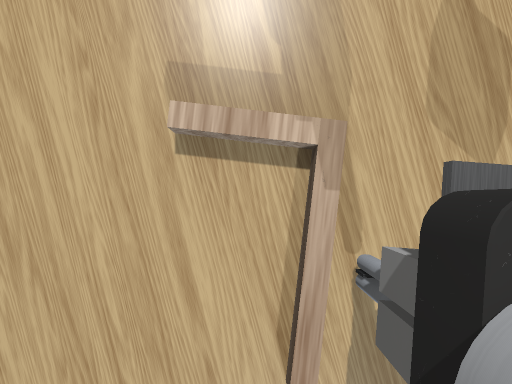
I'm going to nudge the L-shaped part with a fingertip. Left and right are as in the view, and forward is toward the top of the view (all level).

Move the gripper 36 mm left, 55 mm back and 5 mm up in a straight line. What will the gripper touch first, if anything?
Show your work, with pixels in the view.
Path of the gripper's tip: (364, 270) to (302, 370)
Height above the table: 12 mm to 18 mm
After 36 mm, a finger hits the L-shaped part at (323, 315).
Answer: The L-shaped part
